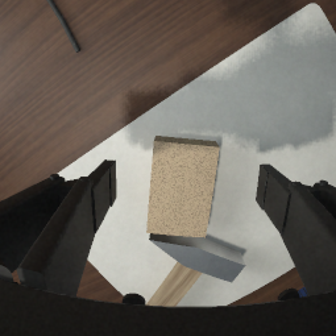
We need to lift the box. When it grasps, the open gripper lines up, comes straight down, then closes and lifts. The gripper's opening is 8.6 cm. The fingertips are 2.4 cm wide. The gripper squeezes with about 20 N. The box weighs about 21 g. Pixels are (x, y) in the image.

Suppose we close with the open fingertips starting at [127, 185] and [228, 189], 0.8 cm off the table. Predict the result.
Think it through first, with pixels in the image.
Way in: clear.
The fingers overlap it by 1.2 cm from their tips.
Width at the pads: 5.1 cm
Once gripped, the pads press on it head-on.
Weight: about 21 g
Center of mass: [181, 188], 0.1 cm horizontally from the middle of where it's gripped
The pads can hold that.
Answer: It's held firmly, and lifts cleanly.
